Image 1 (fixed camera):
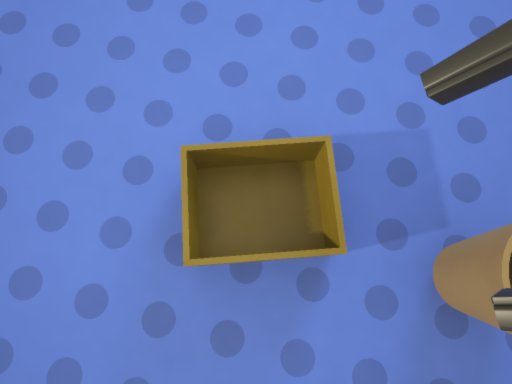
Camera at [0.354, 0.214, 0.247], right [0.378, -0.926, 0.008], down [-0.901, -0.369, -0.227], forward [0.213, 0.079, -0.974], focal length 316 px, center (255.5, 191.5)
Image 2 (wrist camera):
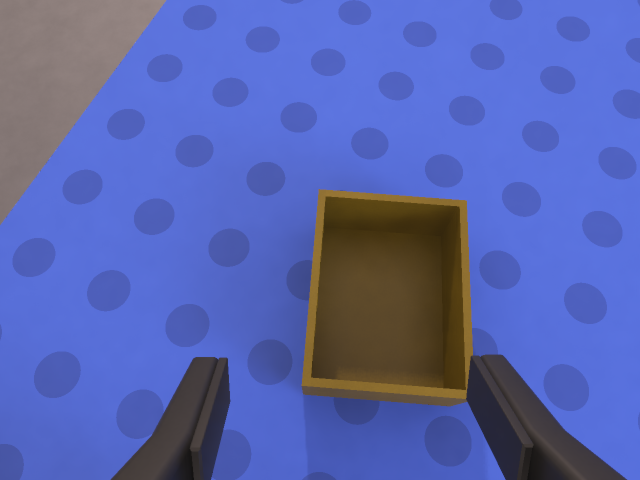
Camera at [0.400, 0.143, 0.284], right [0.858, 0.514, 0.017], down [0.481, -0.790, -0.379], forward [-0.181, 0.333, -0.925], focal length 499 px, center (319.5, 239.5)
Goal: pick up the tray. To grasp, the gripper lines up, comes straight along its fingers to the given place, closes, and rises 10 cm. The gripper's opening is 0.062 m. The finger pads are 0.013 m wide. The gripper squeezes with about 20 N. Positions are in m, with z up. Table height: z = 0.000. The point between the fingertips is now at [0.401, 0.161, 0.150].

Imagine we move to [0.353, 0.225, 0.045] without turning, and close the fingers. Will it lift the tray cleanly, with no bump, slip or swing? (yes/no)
yes

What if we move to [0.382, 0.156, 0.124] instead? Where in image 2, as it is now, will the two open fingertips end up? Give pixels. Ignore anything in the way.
[183, 371] and [383, 370]
